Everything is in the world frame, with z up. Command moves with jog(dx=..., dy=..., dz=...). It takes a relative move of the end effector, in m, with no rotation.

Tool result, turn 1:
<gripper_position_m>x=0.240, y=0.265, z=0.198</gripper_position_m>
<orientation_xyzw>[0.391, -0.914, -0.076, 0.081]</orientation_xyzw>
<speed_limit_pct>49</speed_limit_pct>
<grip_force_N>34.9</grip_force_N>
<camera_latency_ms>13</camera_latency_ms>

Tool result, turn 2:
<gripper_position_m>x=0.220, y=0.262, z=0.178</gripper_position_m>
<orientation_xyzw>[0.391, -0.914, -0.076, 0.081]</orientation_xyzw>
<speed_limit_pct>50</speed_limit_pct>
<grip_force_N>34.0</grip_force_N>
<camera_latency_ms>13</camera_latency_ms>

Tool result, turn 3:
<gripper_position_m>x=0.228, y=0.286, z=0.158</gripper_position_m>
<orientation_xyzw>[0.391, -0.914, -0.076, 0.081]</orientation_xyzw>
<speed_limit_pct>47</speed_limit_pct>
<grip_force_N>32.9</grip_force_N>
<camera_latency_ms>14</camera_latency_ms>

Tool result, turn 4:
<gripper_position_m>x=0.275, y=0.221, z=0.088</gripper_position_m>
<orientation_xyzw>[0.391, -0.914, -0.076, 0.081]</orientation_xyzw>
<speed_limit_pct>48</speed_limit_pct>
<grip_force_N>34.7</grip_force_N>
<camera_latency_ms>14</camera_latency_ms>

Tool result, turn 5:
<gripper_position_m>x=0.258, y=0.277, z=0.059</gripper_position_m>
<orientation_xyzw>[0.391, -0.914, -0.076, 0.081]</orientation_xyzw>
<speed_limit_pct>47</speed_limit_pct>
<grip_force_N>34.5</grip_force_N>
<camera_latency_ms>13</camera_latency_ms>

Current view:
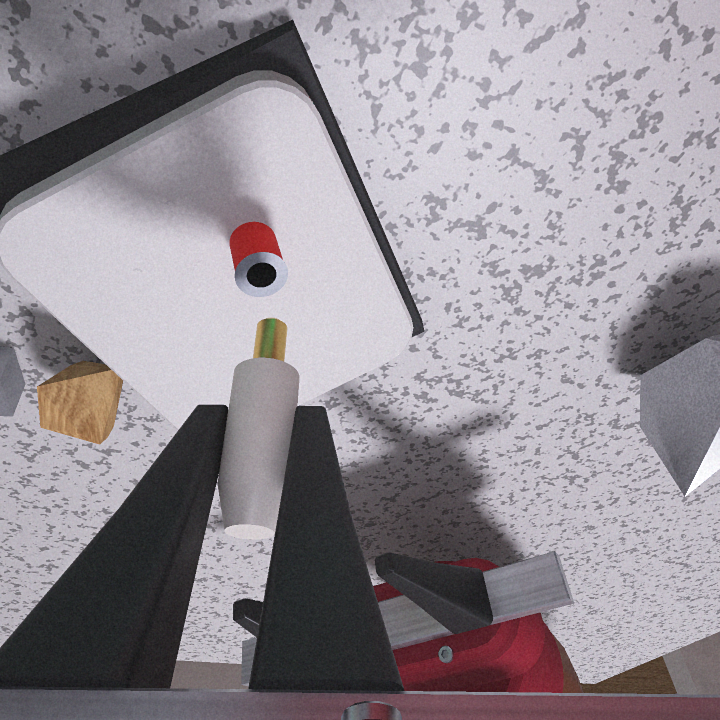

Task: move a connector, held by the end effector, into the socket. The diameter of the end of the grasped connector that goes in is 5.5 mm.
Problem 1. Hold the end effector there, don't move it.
jog(dx=0.000, dy=0.000, dz=0.000)
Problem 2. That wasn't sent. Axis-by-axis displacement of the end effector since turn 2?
x=0.038, y=0.015, z=-0.119
